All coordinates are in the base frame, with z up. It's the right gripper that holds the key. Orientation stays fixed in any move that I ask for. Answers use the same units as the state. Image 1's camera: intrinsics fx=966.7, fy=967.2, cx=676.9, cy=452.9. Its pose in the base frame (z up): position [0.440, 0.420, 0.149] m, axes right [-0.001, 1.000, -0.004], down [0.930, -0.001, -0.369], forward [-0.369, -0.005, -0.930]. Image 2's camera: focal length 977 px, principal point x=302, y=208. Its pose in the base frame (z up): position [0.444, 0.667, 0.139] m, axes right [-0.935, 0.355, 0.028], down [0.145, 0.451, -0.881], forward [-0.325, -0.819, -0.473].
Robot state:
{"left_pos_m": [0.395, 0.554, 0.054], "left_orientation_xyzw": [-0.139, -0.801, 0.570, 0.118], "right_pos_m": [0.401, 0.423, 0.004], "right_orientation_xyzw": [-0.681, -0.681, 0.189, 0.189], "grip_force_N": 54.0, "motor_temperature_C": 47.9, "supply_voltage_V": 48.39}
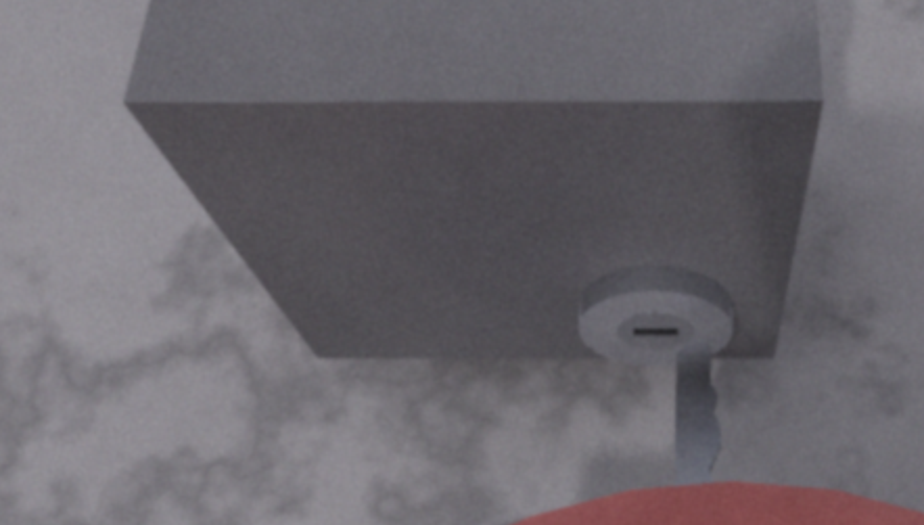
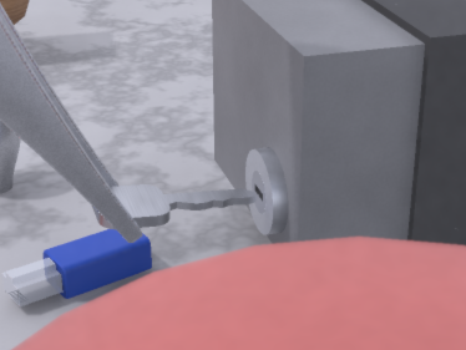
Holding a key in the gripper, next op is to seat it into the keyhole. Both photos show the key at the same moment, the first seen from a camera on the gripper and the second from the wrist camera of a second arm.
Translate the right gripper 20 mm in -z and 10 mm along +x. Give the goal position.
[0.411, 0.423, -0.016]
